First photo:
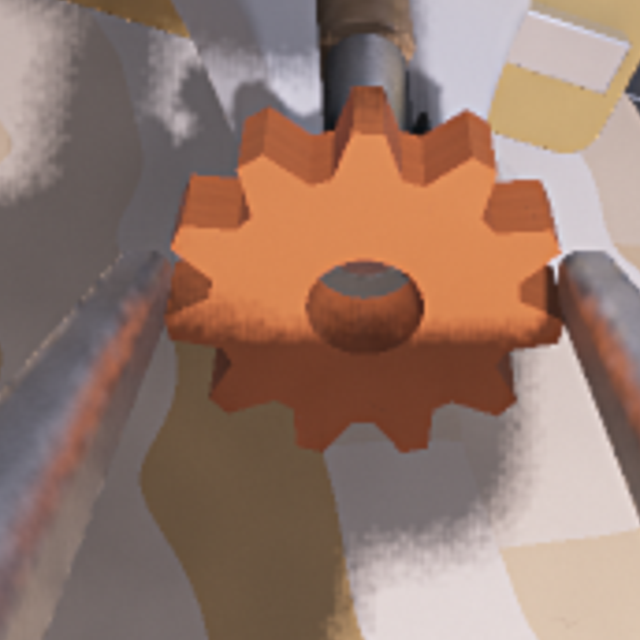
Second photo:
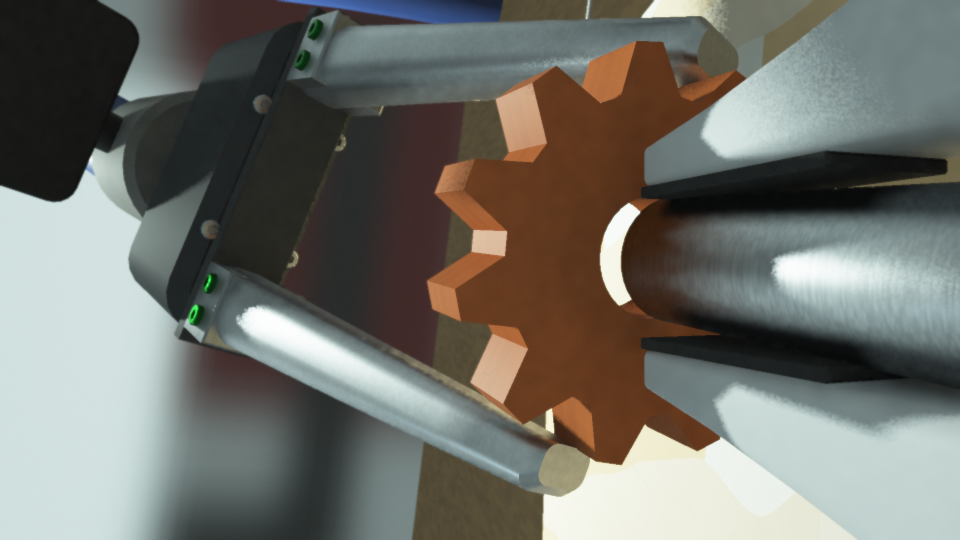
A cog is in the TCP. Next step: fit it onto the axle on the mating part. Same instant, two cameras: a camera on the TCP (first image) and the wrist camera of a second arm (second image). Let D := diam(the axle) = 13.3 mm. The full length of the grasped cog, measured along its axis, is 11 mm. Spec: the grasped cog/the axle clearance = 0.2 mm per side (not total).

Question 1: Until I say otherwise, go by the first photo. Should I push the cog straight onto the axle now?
Yes. It's lined up and straight, so push it straight on.
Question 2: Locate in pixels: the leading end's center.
[364, 254]
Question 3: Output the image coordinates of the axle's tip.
[365, 245]
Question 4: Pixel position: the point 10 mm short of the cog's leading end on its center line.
[364, 305]
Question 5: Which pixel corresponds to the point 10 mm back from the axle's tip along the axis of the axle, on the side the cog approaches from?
[365, 295]
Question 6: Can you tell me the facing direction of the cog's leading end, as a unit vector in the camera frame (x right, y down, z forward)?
[0.00, -0.54, 0.84]
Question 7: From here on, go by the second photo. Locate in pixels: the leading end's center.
[655, 257]
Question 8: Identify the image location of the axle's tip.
[664, 258]
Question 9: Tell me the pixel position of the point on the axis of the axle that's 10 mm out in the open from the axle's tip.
[617, 254]
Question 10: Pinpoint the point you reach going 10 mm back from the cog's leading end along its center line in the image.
[610, 253]
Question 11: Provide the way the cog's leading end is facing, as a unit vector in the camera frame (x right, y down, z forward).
[0.33, 0.07, -0.94]
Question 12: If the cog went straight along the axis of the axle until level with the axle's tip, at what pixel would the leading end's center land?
[664, 258]
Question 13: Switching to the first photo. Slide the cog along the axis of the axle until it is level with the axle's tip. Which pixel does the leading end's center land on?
[364, 245]
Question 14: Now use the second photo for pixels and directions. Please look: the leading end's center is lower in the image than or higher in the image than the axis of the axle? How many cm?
higher, 0.01 cm
